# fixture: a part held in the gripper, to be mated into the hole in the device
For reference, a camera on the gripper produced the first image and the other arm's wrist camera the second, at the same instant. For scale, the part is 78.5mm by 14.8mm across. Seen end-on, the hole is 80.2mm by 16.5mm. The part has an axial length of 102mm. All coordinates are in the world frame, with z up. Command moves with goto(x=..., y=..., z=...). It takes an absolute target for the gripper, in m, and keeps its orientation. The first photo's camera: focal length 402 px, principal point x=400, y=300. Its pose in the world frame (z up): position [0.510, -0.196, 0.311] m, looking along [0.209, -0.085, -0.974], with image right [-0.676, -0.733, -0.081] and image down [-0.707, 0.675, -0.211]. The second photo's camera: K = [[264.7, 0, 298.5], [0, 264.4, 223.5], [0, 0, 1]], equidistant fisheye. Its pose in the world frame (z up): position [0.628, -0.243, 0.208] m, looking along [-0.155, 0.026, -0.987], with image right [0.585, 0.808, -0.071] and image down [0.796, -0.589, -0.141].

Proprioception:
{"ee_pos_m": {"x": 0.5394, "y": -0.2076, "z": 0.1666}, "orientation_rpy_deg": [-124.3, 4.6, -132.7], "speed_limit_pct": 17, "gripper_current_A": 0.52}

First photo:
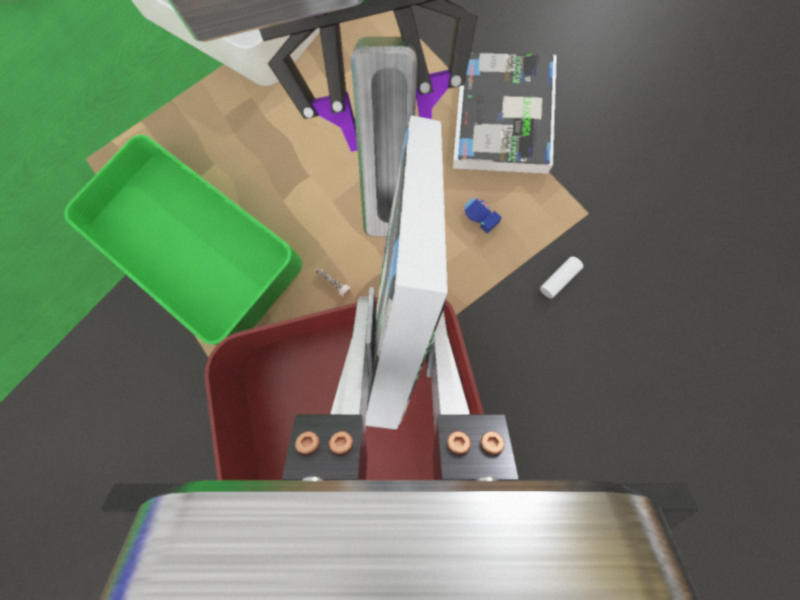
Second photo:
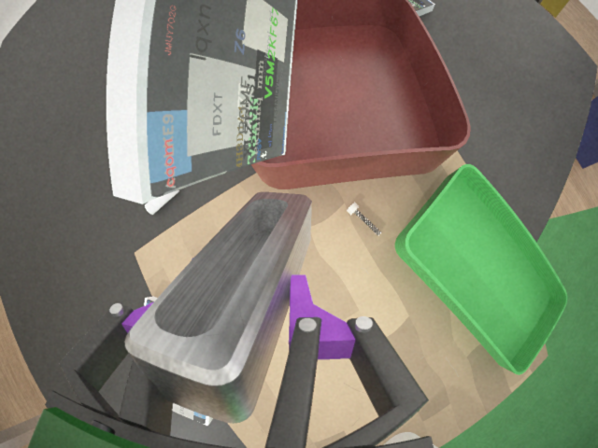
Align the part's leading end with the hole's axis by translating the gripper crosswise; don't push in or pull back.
goto(x=0.5500, y=-0.2059, z=0.1770)
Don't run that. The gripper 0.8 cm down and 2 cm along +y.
goto(x=0.5394, y=-0.1876, z=0.1586)
